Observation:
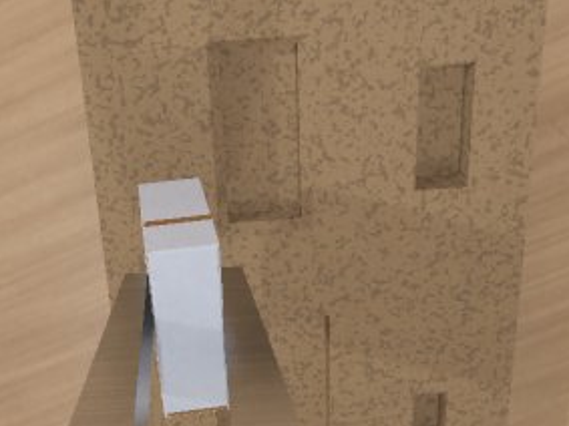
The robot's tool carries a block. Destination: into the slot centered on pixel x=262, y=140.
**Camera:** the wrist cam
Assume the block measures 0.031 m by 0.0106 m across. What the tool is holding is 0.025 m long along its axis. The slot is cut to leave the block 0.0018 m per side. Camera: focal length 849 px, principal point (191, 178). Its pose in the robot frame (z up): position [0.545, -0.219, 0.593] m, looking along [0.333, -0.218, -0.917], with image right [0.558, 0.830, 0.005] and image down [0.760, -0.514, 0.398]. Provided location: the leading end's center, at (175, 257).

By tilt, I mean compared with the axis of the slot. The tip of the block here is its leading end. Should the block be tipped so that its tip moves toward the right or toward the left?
Its tip should move toward the right.
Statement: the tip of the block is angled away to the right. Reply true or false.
false
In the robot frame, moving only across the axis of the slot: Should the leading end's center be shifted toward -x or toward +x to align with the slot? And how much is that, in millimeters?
-x, 7 mm
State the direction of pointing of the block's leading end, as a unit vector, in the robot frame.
[-0.08, -0.08, -0.99]
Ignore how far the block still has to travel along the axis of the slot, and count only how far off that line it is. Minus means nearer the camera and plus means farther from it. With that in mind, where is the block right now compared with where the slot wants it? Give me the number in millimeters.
+17 mm
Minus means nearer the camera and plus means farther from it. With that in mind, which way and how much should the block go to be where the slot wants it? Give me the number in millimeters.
-17 mm
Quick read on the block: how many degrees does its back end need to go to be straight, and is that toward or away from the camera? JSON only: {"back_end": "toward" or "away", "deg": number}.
{"back_end": "toward", "deg": 2}
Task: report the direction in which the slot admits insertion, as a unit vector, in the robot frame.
[0.00, 0.00, -1.00]
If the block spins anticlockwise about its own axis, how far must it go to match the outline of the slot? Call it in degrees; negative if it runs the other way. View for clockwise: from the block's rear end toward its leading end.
0
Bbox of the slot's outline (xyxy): [218, 46, 302, 227]
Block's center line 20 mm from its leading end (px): (187, 319)
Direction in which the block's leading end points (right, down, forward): [-0.12, -0.41, 0.90]
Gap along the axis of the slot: 10 mm
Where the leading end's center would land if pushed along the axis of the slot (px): (175, 232)
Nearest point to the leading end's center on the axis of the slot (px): (266, 161)
